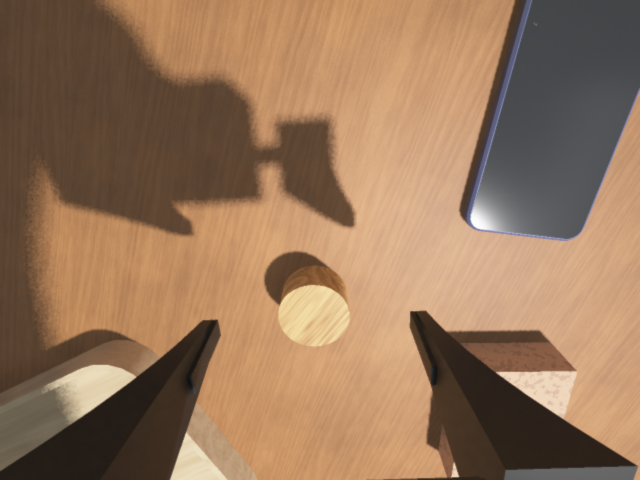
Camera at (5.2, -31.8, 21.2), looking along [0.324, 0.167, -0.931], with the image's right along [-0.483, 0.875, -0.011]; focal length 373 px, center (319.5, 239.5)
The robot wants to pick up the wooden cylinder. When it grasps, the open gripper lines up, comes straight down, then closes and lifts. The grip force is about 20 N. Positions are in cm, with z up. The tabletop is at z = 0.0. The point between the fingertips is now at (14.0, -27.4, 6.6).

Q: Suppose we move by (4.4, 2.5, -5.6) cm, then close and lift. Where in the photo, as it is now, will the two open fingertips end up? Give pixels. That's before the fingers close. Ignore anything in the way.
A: (251, 342) and (385, 336)

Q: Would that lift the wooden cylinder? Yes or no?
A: No

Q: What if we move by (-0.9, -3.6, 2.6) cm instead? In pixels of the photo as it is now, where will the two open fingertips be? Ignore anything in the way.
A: (124, 309) and (357, 299)

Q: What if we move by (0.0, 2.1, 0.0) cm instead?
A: (261, 345) and (447, 338)

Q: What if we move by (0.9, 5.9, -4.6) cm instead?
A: (320, 334) and (465, 328)

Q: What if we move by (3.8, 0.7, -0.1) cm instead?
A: (202, 387) and (377, 380)
